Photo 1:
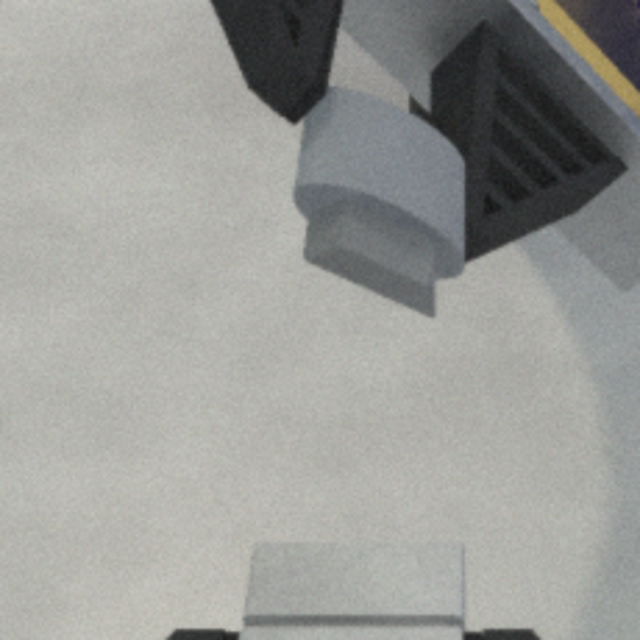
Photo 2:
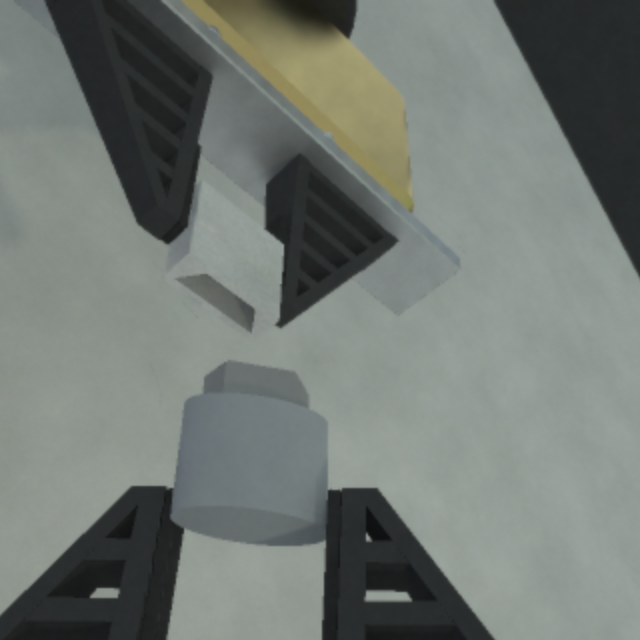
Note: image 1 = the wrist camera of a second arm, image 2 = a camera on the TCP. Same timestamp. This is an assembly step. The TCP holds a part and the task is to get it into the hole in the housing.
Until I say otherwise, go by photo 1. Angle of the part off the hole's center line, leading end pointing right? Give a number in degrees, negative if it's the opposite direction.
1
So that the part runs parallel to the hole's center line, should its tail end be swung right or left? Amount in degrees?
right, 1°
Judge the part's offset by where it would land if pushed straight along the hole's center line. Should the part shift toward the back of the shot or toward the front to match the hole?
Toward the back
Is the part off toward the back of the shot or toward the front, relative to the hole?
Toward the front
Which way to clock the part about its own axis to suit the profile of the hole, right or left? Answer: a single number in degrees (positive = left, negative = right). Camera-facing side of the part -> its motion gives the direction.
31
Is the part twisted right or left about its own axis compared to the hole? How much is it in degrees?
right, 31°
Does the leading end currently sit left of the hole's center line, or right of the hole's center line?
left
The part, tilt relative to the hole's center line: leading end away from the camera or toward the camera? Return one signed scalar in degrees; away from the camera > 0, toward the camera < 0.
0
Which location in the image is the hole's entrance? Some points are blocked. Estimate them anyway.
[362, 568]
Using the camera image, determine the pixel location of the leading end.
[377, 278]
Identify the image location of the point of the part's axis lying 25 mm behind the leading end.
[386, 151]
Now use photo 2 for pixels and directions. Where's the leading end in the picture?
[259, 374]
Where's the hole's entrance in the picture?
[222, 299]
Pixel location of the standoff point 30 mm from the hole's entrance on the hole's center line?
[207, 419]
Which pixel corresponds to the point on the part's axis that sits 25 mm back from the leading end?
[252, 504]
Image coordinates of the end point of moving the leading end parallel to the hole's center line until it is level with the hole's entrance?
[269, 253]
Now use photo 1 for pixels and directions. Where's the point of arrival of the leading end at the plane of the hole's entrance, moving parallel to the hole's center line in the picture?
[357, 475]
